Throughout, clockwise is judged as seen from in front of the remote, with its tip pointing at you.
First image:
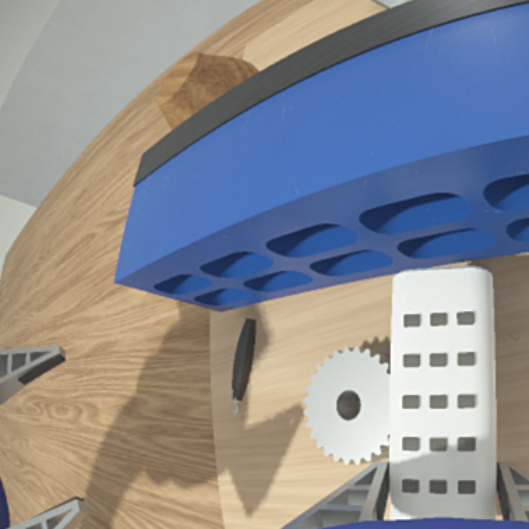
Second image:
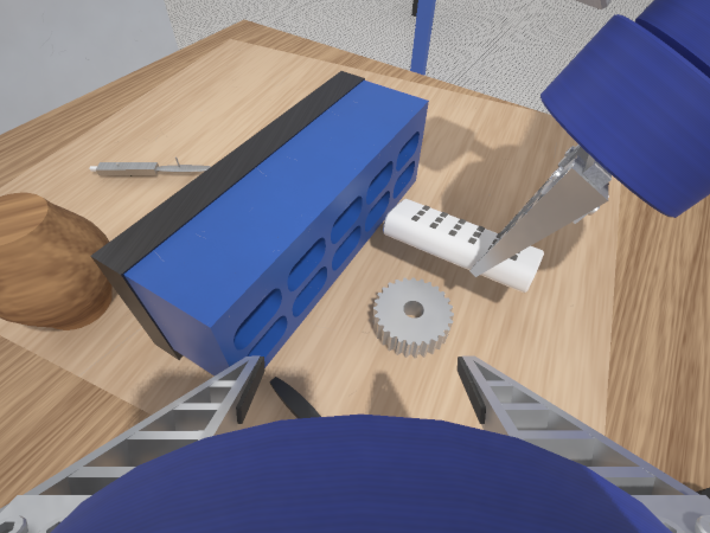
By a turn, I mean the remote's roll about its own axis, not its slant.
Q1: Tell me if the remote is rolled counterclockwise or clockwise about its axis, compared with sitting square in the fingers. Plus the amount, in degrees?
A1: 8.7° clockwise
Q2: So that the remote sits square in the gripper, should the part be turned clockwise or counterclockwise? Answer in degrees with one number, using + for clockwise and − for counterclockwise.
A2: -8.7
